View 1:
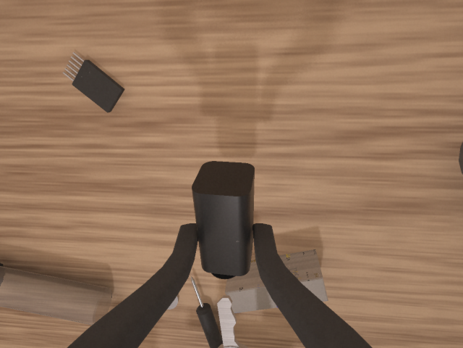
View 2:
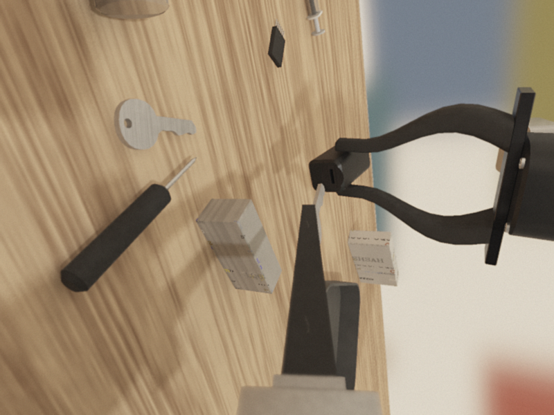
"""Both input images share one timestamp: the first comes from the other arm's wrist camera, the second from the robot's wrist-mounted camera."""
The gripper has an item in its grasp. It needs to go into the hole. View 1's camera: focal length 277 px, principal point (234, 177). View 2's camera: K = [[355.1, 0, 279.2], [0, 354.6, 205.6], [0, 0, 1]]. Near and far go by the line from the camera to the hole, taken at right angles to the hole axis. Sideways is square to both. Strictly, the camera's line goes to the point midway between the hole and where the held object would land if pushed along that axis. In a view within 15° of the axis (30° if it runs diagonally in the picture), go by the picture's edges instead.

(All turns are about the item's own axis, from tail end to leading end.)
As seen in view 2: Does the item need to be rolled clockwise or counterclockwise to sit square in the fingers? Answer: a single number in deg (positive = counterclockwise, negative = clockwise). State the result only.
-13.8

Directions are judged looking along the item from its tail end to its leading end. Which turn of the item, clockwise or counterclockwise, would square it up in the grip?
clockwise
